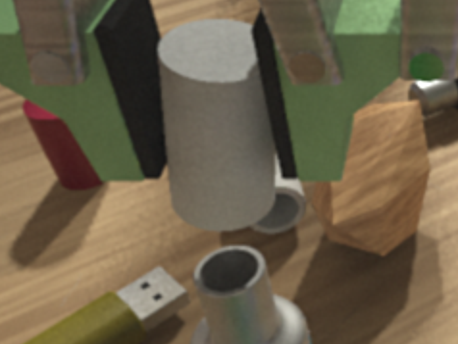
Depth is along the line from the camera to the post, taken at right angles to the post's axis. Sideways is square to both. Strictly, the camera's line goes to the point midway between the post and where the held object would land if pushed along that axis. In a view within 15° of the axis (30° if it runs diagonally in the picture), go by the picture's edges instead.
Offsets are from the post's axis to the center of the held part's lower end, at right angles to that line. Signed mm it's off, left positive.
-2.2 mm
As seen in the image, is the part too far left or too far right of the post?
Too far right
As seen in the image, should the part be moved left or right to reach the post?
Left
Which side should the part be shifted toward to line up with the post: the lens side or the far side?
the lens side
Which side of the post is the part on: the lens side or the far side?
the far side
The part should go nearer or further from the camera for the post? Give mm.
Nearer, 5.1 mm.
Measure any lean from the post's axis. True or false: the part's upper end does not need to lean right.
true
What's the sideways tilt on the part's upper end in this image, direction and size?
Right, 9°
